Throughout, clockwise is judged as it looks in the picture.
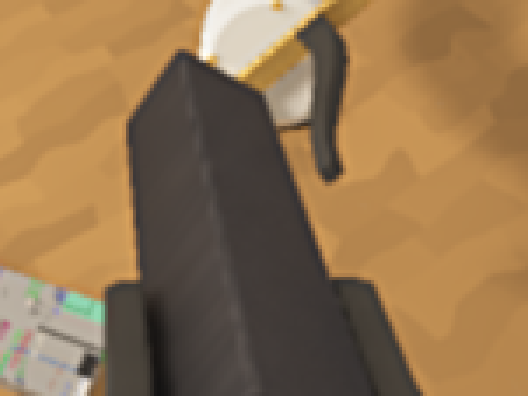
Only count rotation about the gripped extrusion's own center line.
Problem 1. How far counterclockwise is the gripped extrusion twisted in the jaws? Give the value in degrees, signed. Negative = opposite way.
-32
